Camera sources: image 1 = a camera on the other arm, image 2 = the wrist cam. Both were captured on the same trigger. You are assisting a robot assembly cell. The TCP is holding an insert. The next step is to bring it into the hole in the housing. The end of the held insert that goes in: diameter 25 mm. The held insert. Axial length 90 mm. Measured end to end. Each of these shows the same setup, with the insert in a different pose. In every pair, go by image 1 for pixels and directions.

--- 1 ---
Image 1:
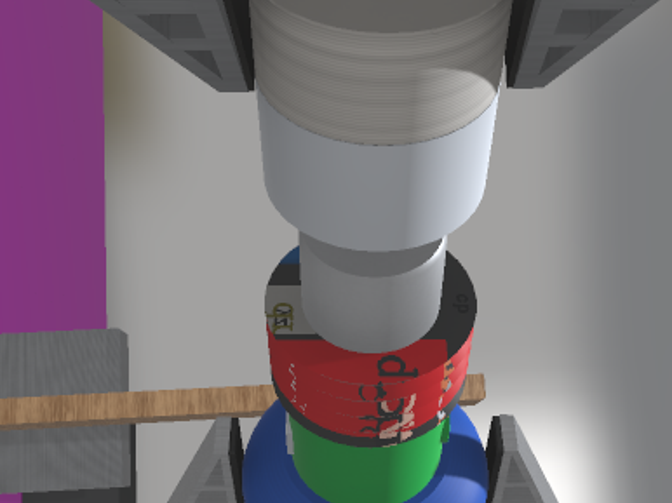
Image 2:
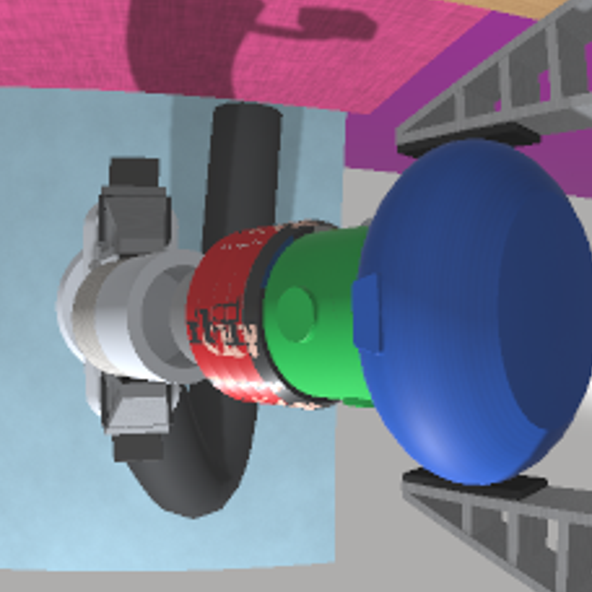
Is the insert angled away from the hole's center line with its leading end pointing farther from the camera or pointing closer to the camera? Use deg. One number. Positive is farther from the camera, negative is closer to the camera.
0
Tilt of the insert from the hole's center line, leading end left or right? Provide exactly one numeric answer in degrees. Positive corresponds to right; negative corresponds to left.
0
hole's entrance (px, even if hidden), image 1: [375, 171]
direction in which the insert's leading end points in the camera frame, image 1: [0.04, -0.63, -0.78]
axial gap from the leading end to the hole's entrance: 12 mm

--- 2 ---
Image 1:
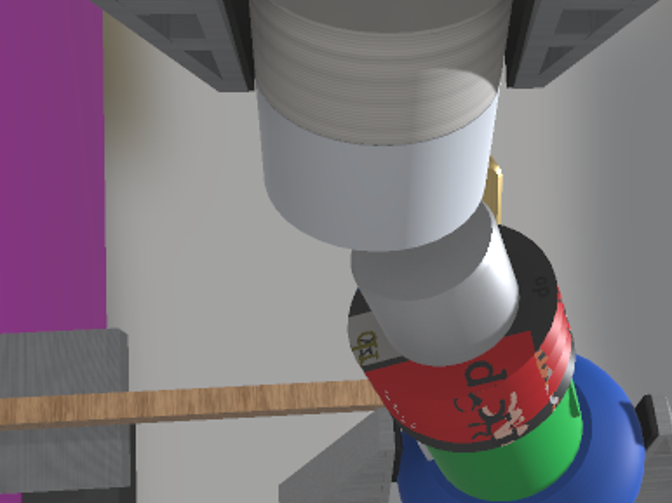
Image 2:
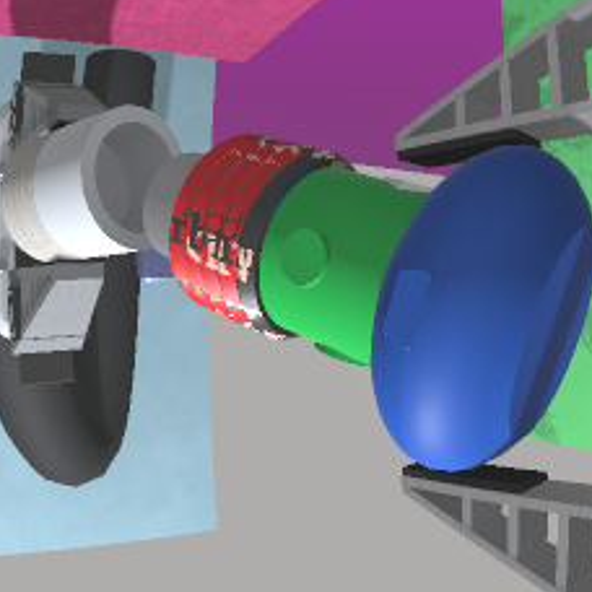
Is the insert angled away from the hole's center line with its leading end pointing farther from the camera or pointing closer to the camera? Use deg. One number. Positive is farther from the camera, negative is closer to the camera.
-6
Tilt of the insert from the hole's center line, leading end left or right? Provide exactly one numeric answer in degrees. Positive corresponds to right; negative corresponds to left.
-19
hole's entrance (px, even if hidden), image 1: [375, 171]
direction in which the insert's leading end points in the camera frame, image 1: [-0.30, -0.54, -0.79]
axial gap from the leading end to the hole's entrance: 10 mm

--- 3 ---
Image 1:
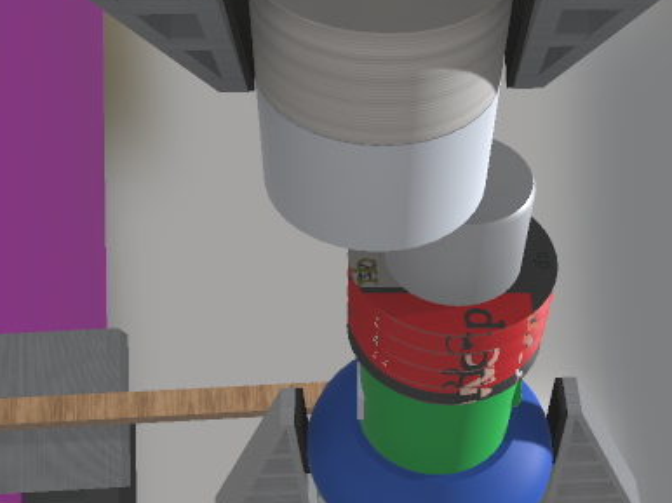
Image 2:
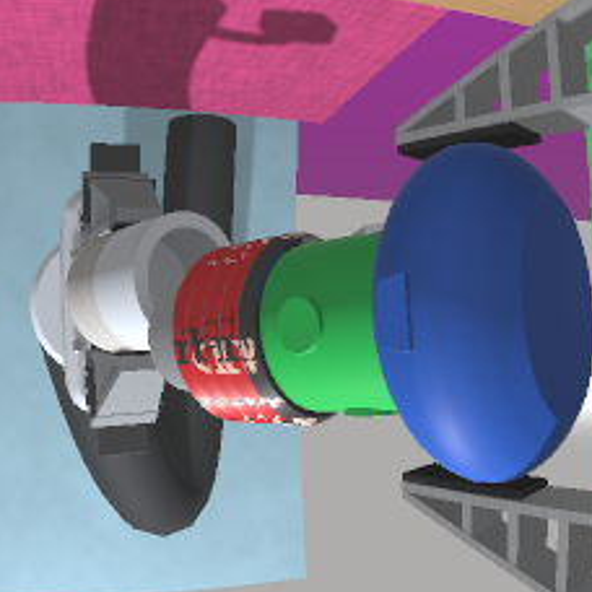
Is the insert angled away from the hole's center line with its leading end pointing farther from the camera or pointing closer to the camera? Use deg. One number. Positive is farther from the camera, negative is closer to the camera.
2
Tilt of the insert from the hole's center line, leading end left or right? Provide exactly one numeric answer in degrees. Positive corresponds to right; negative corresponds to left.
0
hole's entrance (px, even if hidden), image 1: [375, 171]
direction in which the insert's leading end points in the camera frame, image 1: [0.05, -0.65, -0.76]
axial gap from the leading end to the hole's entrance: 7 mm
